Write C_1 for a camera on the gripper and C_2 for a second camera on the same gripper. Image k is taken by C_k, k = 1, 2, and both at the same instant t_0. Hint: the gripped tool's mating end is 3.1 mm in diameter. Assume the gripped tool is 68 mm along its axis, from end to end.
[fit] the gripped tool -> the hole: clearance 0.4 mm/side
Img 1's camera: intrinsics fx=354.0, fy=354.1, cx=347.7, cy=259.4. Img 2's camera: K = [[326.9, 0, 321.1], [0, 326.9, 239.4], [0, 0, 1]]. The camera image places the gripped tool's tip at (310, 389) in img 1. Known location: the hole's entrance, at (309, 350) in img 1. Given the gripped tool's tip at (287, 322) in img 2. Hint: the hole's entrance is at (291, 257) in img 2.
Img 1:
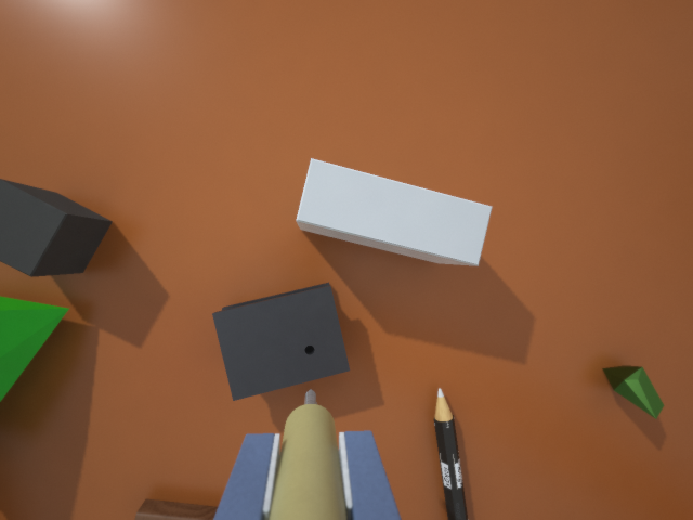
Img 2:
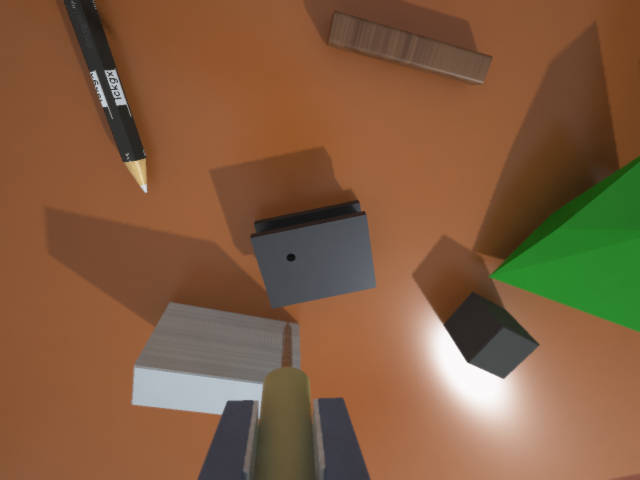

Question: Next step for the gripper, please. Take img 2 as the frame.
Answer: Move the gripped tool 1 mm right. Then slide it straight in.
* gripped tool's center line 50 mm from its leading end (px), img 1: (308, 514)
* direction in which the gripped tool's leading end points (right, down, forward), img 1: [-0.10, -0.01, 1.00]
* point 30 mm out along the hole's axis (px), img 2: (290, 298)
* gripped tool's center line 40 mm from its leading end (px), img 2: (285, 453)
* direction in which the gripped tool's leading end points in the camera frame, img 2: [-0.08, -0.42, 0.90]
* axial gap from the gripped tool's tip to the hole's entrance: 43 mm
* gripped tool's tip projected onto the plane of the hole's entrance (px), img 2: (289, 257)
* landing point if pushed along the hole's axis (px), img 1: (311, 350)
